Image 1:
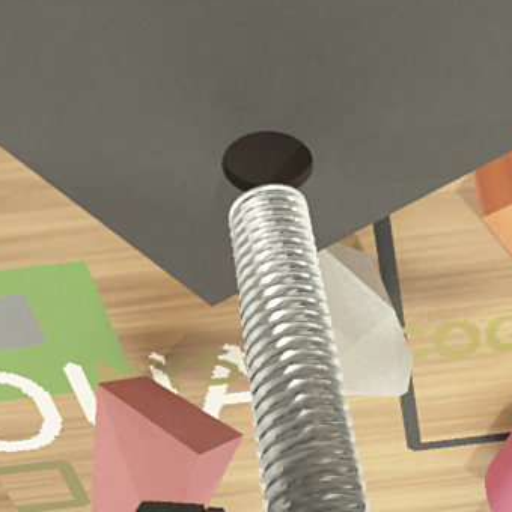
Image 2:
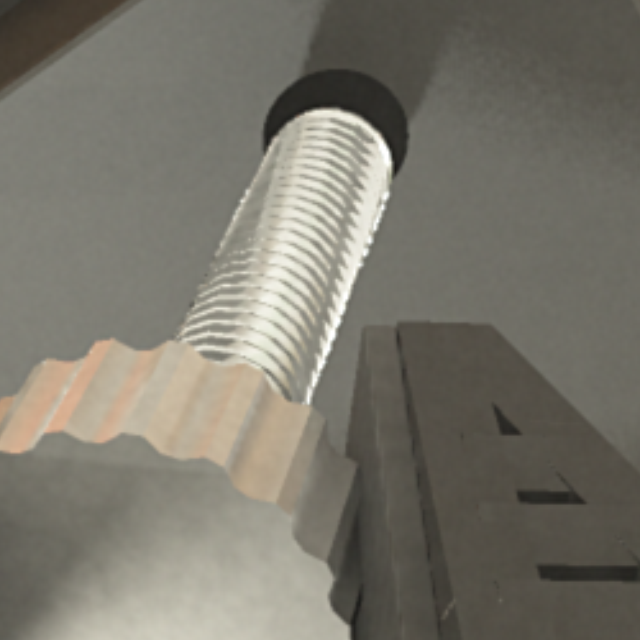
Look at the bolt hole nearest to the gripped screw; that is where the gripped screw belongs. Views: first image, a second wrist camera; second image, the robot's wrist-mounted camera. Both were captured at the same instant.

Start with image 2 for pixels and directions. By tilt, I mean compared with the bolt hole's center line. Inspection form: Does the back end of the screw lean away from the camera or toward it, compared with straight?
The back end leans 3° toward the camera.
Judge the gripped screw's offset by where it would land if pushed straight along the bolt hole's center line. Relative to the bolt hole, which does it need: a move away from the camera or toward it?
away
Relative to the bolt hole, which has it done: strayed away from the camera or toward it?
toward
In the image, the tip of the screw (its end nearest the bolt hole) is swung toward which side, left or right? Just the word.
right
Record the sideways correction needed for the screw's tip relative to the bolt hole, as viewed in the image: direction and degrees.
Left, 10°
